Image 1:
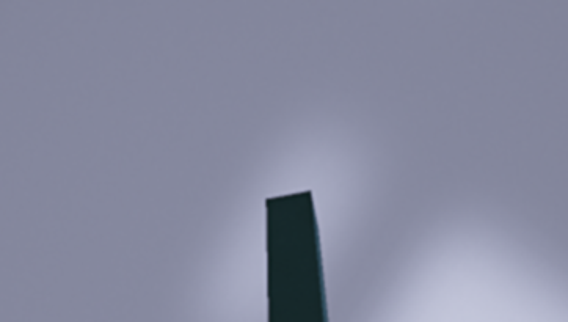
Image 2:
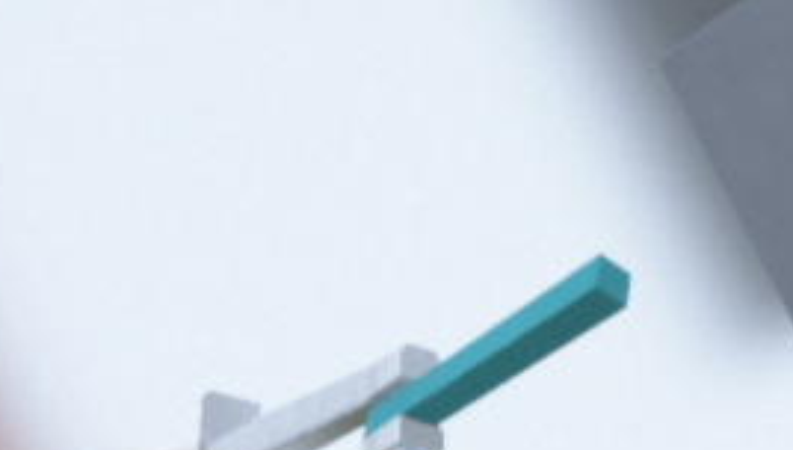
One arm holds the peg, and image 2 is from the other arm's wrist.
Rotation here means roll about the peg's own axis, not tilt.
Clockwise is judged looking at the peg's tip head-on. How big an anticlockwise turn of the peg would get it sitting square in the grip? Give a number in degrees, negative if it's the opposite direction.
+12

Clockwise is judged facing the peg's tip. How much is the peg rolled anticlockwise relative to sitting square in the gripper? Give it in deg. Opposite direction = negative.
-12

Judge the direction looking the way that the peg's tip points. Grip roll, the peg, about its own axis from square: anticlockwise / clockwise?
Anticlockwise

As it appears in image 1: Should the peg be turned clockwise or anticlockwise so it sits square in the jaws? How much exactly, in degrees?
12° clockwise
